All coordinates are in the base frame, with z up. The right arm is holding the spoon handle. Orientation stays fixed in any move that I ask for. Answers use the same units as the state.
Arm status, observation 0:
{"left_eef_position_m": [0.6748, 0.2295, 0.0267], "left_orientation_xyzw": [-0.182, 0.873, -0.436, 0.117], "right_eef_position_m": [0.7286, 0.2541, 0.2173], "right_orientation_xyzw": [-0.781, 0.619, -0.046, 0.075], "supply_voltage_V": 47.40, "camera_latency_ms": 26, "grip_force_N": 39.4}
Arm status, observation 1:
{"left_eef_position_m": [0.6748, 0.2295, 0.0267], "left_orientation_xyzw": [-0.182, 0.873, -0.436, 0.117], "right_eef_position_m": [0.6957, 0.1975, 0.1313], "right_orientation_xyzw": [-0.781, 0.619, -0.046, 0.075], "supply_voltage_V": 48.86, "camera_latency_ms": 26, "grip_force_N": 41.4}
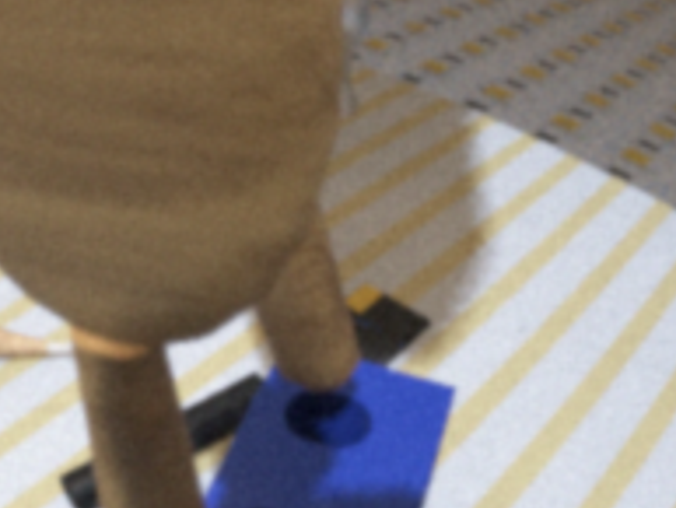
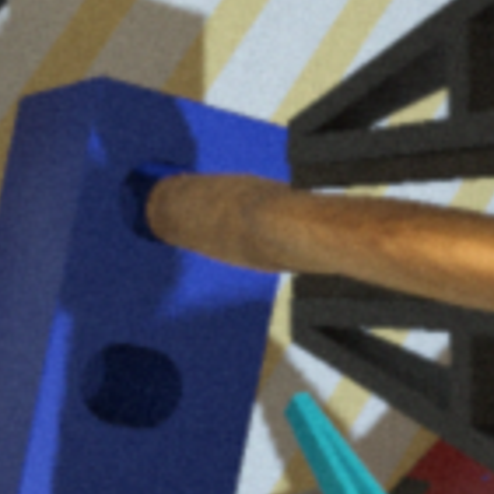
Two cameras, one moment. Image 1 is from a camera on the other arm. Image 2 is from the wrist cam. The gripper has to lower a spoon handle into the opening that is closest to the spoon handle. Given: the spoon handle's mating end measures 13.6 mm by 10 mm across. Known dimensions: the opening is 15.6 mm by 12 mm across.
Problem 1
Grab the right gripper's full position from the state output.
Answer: [0.6957, 0.1975, 0.1313]
